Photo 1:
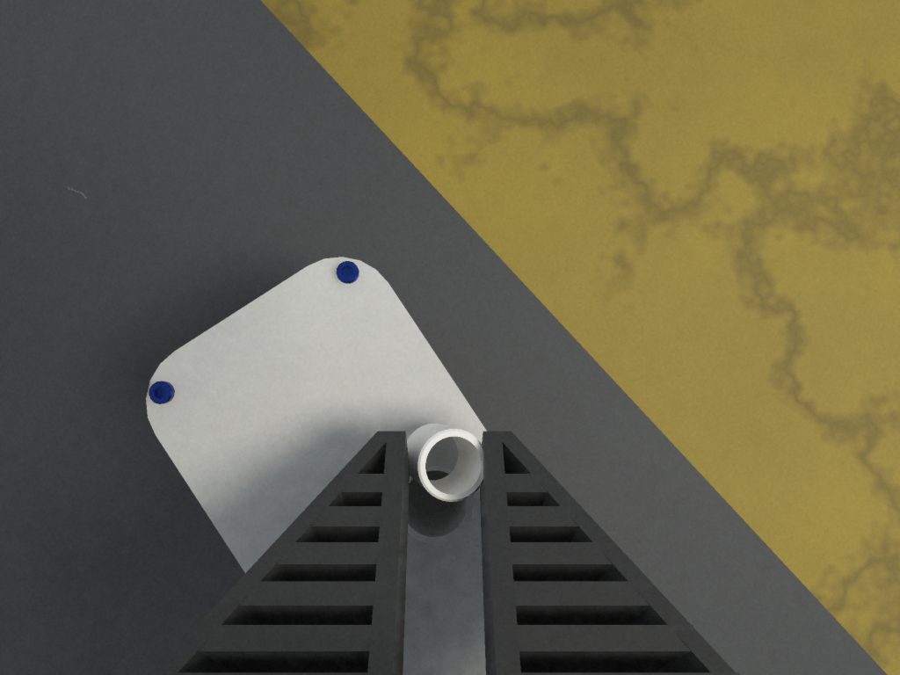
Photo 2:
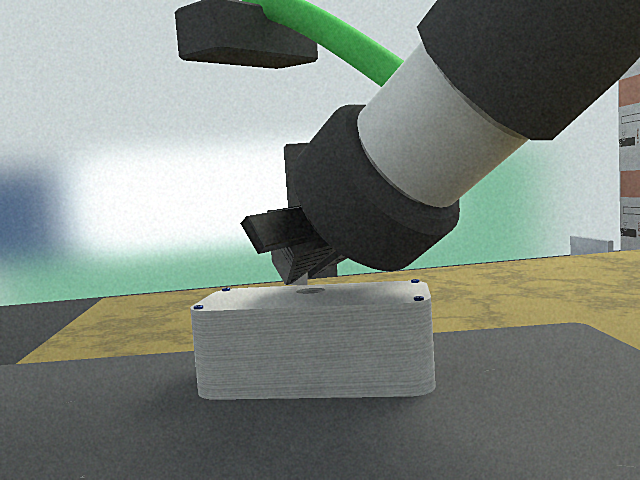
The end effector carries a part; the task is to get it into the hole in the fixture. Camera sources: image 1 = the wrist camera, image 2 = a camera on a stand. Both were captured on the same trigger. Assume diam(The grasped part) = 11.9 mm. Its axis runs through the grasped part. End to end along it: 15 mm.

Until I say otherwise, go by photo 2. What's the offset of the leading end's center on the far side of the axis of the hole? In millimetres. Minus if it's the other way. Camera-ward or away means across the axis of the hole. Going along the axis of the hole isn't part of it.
+6.7
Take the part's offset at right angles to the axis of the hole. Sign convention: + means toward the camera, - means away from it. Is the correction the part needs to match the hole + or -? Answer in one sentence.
The correction is +.
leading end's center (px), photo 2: [295, 284]
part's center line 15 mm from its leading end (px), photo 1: [453, 465]
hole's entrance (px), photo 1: [434, 504]
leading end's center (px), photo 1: [434, 454]
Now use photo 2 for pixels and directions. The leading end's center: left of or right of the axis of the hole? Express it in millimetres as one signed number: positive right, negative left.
-7.3
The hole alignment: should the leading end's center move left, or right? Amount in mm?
right, 7.3 mm
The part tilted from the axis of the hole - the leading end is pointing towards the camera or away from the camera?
towards
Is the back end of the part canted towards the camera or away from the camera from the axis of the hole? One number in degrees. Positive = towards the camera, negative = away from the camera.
-9
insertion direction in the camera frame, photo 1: [-0.04, 0.06, 1.00]
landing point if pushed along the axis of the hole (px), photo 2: [296, 289]
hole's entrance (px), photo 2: [310, 290]
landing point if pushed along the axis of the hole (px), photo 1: [433, 453]
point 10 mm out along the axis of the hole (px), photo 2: [309, 270]
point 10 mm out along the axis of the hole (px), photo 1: [436, 517]
